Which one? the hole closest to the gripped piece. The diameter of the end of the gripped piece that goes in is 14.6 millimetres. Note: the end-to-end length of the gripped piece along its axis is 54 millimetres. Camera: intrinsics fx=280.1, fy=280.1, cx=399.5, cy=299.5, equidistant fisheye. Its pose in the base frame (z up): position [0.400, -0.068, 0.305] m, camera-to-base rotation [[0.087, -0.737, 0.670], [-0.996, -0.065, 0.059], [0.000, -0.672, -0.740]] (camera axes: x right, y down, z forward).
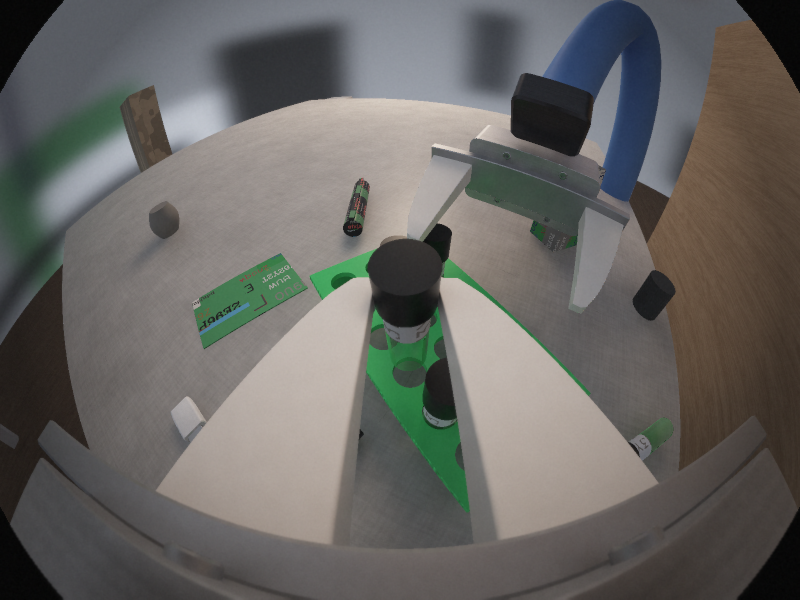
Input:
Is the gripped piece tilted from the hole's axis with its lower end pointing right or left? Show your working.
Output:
Lower end at (408, 354)
50 mm back along its center line: (405, 276)
If it were straight, that would be at (412, 255)
The difference has a component of 5.9 px left
At about 3.93 px/mm, that's 5.9 / 3.93 = 1.5 mm
Its top leans asin(1.5 / 50) = 2° that way, so its lower end points right
Answer: Right
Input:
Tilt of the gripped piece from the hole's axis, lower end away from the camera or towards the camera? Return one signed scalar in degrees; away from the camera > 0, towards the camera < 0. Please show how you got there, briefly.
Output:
Lower end at (408, 354)
50 mm back along its center line: (405, 276)
If it were straight, that would be at (412, 255)
The difference has a component of 19.4 px towards the camera
At about 2.56 px/mm, that's 19.4 / 2.56 = 7.6 mm
Its top leans asin(7.6 / 50) = 9° that way, so its lower end points away from the camera
Answer: 9
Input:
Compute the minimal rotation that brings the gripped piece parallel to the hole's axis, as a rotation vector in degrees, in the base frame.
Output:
[2, 9, 0]
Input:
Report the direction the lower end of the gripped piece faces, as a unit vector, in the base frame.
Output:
[0.15, -0.03, -0.99]
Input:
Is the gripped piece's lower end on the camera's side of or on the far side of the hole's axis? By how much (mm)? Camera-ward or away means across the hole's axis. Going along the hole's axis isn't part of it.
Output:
0.1 mm to the camera's side
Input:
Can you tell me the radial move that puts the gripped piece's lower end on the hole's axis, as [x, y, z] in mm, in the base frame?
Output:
[0.2, -1.1, 0.0]
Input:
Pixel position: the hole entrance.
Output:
(410, 372)
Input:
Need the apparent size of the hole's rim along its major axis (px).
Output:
35
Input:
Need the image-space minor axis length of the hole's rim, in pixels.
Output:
31
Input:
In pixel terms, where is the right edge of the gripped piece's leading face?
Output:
(424, 355)
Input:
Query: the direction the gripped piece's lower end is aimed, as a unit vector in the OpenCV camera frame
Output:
[0.04, 0.55, 0.83]
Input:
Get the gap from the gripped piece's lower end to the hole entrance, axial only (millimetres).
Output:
15.0
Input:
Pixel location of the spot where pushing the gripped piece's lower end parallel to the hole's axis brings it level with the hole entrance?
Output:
(407, 372)
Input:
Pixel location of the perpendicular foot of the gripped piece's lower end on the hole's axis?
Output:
(411, 354)
